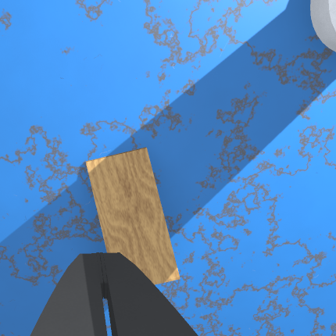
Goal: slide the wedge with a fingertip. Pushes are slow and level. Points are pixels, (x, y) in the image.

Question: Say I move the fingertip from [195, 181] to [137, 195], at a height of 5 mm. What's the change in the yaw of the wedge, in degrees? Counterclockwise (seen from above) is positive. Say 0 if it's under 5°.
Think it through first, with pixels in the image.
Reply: In the image, it goes mostly left.
The center of mass is at [133, 230]. Projected to the push's height, it's at [131, 225].
The push's line passes above the center of mass.
Pushing left, above the center of mass, turns it counterclockwise.
Answer: 27
